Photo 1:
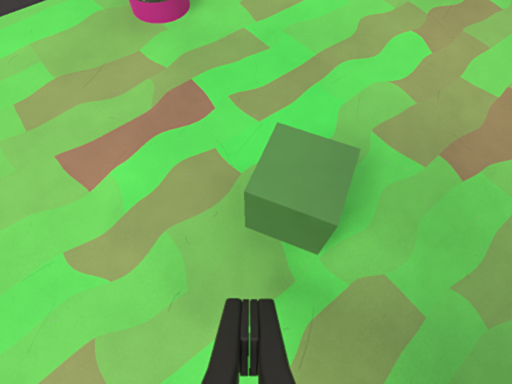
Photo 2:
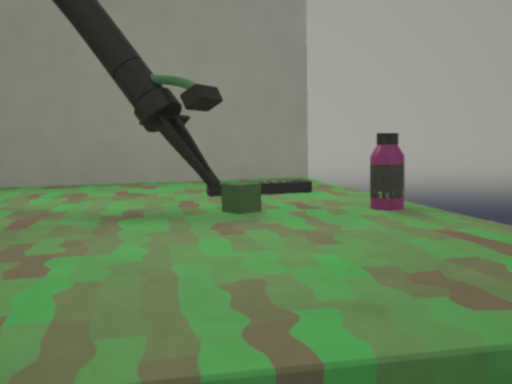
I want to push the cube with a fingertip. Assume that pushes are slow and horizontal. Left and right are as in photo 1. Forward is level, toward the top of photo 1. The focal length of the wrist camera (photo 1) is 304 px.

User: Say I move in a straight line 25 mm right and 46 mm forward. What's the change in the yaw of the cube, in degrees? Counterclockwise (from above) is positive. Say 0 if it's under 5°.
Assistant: 25

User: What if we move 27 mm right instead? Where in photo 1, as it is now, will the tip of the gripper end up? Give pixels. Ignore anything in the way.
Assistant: (329, 315)
